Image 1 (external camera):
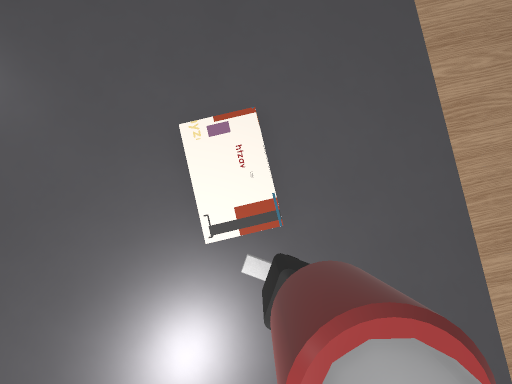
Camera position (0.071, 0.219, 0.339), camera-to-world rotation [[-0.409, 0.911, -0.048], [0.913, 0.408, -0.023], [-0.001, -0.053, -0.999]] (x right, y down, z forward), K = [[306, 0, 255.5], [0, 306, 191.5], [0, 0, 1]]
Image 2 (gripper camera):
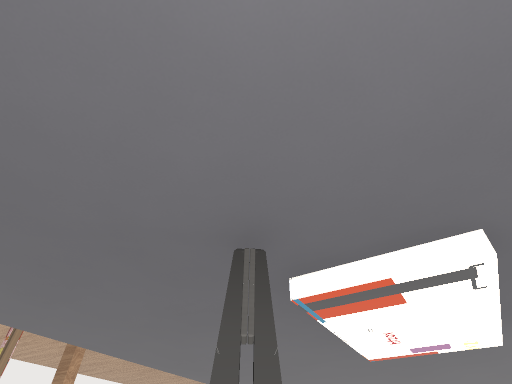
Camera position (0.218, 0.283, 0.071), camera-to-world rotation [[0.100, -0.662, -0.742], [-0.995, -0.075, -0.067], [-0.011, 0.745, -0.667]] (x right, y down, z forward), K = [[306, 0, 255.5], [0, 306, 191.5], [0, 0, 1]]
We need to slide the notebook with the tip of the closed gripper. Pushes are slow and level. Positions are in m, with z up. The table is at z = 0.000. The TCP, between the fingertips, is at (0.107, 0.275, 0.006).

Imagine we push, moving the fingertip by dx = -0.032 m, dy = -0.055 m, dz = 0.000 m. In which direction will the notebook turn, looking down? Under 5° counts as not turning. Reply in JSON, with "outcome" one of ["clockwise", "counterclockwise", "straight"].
{"outcome": "straight"}

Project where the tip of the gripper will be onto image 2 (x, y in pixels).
(353, 292)

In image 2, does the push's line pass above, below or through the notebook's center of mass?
Through it
